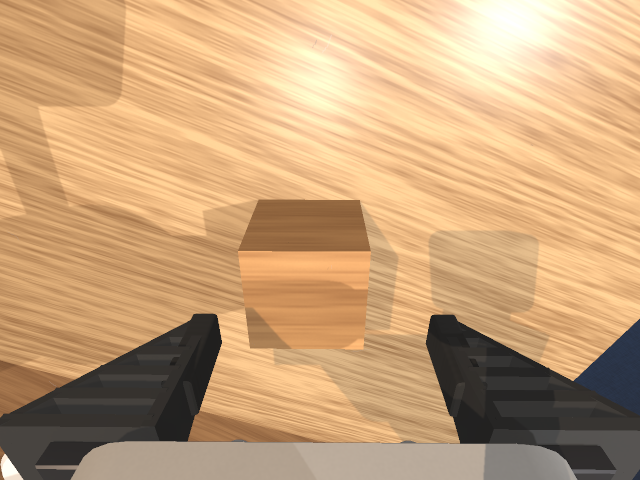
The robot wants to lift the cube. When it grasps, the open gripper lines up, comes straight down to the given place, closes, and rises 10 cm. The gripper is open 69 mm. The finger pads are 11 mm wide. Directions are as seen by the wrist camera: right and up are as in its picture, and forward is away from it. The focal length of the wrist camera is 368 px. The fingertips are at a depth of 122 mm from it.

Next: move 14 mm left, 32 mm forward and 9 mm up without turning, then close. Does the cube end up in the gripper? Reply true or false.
true

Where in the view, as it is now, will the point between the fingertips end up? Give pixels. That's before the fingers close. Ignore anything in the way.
(290, 288)
